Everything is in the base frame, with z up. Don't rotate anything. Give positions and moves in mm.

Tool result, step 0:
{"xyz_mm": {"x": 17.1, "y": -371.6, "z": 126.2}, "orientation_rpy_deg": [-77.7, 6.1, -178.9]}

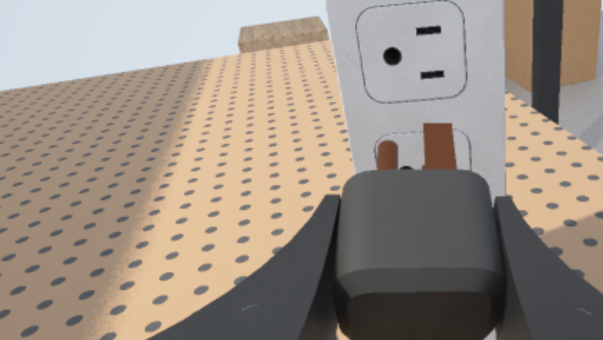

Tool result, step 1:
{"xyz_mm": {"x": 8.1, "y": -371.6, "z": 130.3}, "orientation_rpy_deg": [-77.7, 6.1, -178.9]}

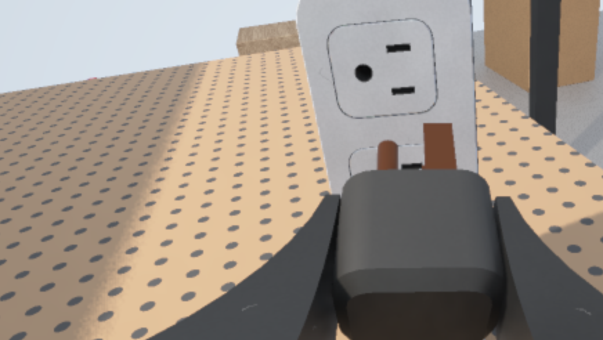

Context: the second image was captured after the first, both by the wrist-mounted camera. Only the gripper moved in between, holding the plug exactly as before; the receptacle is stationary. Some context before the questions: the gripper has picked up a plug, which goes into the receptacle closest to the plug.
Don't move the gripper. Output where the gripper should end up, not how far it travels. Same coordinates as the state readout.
{"x": 8.1, "y": -371.6, "z": 130.3}
